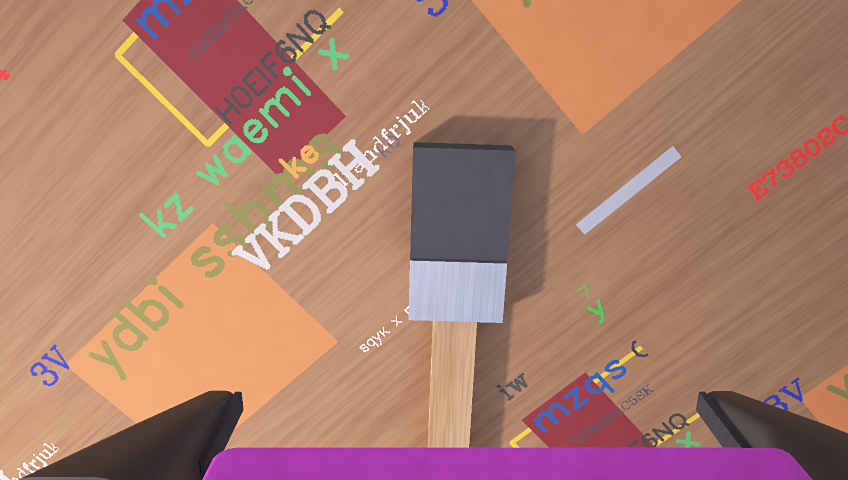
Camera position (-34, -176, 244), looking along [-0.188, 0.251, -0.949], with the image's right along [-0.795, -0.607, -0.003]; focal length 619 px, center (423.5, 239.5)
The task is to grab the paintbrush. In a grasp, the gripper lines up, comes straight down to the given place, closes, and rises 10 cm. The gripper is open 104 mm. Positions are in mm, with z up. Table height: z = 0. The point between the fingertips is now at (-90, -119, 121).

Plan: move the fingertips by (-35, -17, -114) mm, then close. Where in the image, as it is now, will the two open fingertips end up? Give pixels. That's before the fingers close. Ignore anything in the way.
(417, 261) and (672, 261)

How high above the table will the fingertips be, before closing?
6 mm

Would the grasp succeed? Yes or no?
No
